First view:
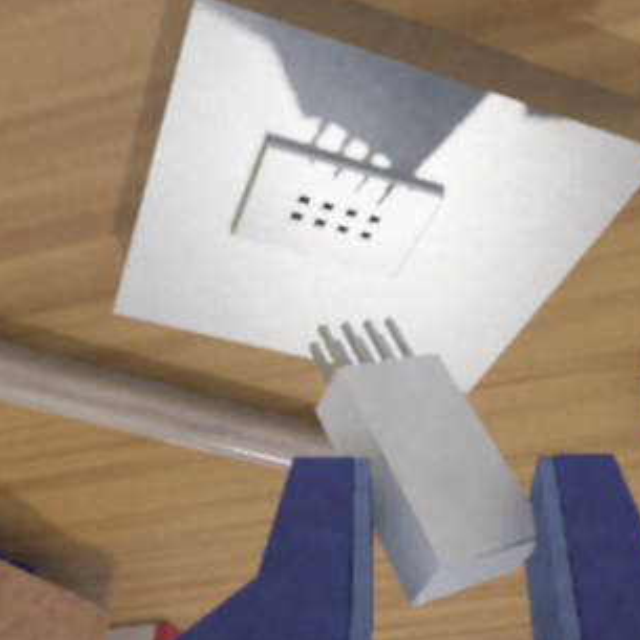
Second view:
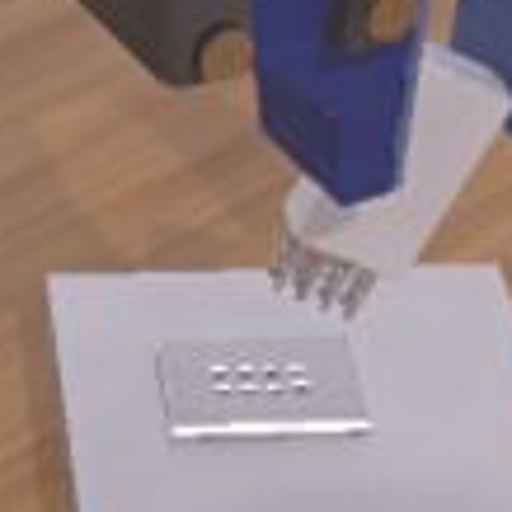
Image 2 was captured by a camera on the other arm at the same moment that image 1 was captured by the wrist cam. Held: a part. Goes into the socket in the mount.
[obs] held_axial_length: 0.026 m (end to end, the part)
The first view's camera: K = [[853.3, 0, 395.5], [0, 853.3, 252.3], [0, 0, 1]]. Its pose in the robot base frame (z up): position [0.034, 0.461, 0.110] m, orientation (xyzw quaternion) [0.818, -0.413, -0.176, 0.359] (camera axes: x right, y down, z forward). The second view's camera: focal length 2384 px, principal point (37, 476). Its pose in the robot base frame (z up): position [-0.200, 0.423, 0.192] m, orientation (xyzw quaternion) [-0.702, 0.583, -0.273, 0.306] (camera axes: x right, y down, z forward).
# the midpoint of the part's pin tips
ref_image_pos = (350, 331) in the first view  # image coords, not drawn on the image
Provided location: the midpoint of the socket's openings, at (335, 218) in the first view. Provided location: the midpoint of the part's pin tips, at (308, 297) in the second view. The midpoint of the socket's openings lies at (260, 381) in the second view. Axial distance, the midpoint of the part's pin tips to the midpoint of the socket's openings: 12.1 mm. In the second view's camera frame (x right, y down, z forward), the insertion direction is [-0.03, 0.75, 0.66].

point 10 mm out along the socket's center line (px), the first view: (331, 291)
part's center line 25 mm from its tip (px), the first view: (478, 563)
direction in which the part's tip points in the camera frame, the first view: [-0.44, -0.70, 0.57]
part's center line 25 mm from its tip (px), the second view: (450, 69)
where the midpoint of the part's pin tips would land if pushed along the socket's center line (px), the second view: (295, 397)
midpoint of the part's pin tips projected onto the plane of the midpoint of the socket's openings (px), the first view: (353, 241)
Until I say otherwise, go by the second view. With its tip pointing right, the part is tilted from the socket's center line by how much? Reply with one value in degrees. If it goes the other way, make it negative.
-23
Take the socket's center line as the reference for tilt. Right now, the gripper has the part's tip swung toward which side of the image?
Left
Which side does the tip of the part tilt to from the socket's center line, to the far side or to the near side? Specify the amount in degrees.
near side, 13°
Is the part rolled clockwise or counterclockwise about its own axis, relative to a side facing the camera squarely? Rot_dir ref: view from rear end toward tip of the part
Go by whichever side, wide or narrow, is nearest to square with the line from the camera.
counterclockwise
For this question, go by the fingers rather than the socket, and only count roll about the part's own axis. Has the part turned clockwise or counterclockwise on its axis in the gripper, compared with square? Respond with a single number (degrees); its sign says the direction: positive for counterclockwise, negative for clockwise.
-25
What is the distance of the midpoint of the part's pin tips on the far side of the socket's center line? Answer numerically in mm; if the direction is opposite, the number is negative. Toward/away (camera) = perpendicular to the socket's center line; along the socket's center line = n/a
-2
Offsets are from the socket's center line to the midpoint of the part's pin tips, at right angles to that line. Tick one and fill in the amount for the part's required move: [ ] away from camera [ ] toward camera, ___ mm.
Away from camera, 2 mm
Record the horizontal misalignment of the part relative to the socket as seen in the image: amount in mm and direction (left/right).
4 mm right
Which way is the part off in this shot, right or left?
It's off to the right.
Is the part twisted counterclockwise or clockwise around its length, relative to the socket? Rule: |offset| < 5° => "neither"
neither
